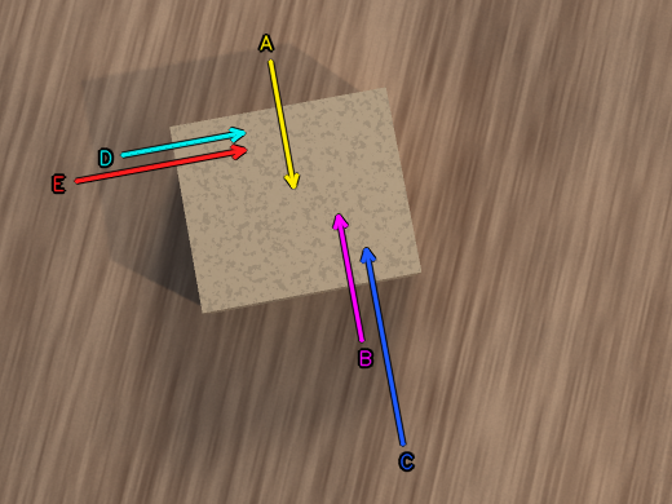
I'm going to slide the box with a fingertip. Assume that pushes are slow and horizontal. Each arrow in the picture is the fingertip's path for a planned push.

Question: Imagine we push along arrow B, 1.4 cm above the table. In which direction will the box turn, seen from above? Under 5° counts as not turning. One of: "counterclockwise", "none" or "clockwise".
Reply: counterclockwise
